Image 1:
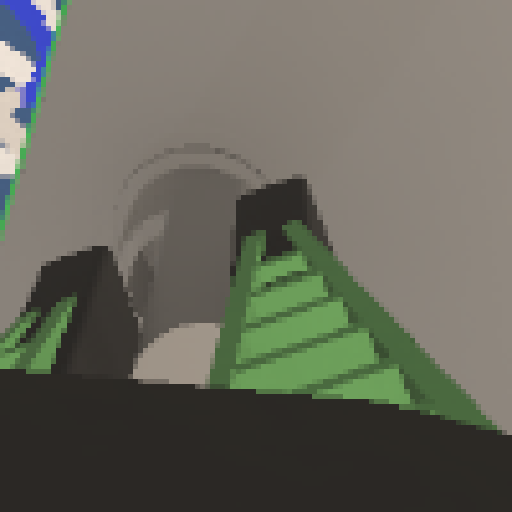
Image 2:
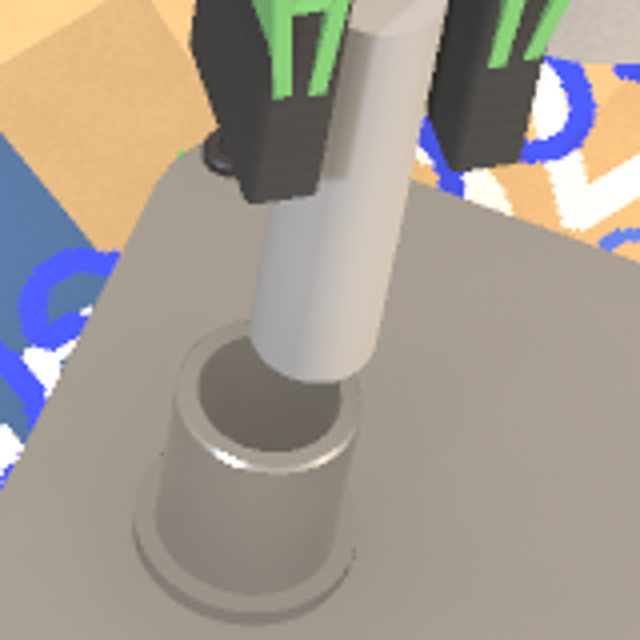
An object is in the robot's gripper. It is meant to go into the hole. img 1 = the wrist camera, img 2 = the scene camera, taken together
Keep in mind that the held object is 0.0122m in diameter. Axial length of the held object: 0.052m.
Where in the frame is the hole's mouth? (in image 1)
(189, 285)

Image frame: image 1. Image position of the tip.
(220, 227)

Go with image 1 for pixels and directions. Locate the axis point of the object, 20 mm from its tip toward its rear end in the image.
(214, 280)

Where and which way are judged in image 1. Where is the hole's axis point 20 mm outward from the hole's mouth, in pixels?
(180, 343)

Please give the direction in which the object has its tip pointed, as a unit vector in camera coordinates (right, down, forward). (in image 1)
[0.01, -0.19, 0.98]

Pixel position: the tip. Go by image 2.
(312, 330)

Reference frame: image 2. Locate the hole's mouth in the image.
(269, 393)

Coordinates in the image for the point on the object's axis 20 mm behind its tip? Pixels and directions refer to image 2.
(337, 201)

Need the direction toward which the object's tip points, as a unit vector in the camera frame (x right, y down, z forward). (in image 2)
[-0.02, 0.66, 0.75]

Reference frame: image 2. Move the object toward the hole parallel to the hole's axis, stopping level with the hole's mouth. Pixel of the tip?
(311, 338)

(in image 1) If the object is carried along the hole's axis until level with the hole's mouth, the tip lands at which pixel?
(220, 224)

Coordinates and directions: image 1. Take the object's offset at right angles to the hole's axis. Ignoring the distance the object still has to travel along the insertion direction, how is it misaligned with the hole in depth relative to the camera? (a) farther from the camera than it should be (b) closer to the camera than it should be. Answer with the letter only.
b

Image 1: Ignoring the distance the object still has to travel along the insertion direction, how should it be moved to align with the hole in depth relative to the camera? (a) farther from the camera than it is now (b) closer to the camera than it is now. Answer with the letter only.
a

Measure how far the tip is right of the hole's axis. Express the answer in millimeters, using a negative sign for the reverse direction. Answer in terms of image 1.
2.6

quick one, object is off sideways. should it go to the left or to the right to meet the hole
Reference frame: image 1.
to the left

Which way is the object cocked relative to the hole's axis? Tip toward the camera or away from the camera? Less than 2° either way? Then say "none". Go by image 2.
none
